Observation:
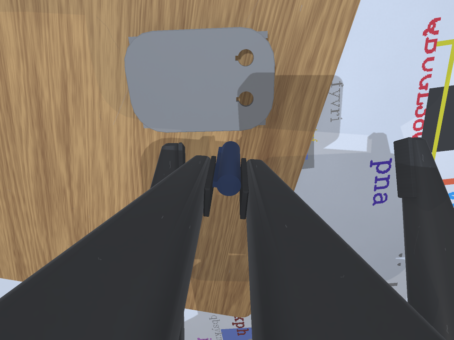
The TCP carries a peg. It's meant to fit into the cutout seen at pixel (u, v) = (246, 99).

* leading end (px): (230, 149)
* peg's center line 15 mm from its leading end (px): (229, 165)
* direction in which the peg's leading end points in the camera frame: [0.03, -0.42, 0.91]

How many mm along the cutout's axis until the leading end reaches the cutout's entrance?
Unclear from nearly end-on: about 34 to 49 mm. A side view would settle it.
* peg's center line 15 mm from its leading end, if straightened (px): (229, 165)
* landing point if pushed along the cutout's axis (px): (232, 123)

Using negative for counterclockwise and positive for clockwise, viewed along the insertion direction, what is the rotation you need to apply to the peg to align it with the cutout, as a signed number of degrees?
-6°

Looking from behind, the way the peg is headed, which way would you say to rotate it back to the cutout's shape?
Counterclockwise.

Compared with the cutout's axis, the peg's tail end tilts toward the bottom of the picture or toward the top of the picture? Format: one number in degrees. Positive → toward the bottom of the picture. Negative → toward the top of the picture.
0

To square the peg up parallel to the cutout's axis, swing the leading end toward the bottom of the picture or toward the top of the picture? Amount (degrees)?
0°

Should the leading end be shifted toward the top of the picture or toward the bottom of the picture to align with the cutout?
up
